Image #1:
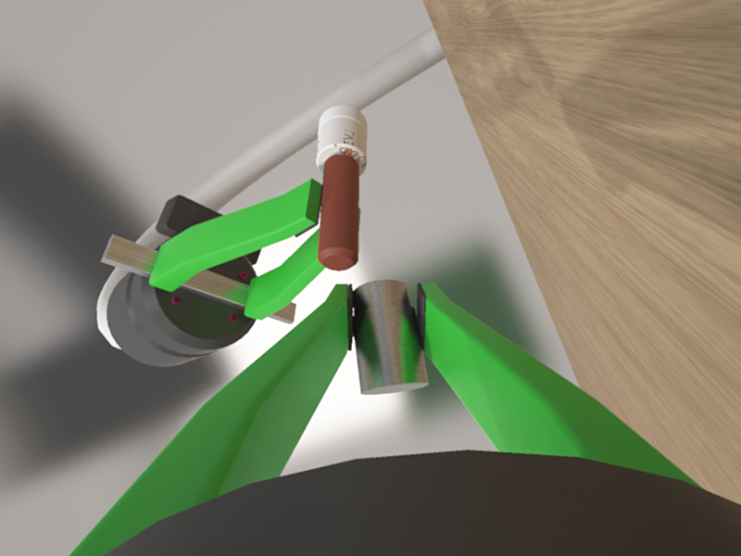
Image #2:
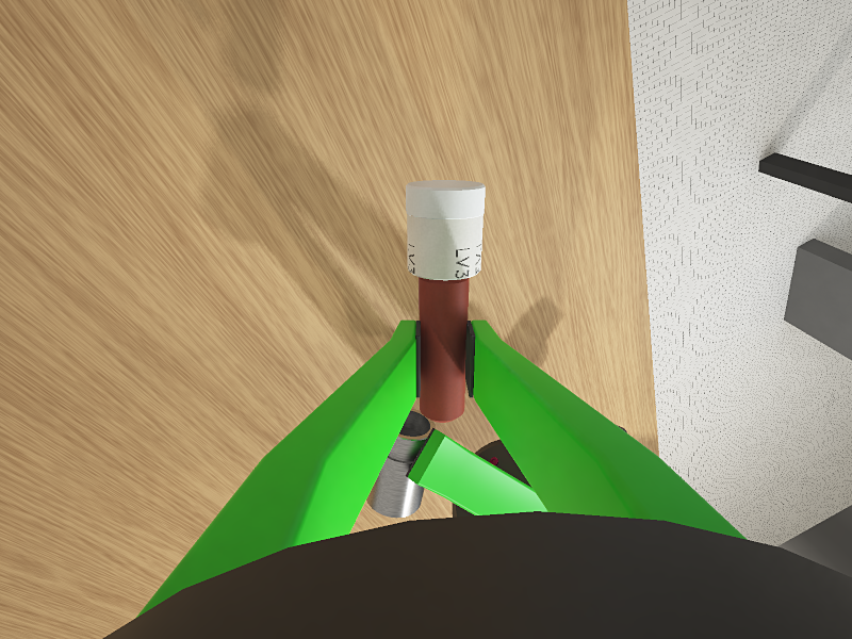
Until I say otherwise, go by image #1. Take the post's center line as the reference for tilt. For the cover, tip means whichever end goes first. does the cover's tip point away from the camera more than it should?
no
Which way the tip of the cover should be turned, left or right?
It should be turned to the right.
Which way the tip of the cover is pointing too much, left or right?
It points too much to the left.
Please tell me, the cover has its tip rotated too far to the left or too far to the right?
Too far to the left.
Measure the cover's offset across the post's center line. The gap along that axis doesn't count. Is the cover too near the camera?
No
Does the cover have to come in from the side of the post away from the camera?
Yes
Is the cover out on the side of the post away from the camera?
Yes
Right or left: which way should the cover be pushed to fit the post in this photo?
It should be pushed to the left.
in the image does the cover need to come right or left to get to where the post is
left
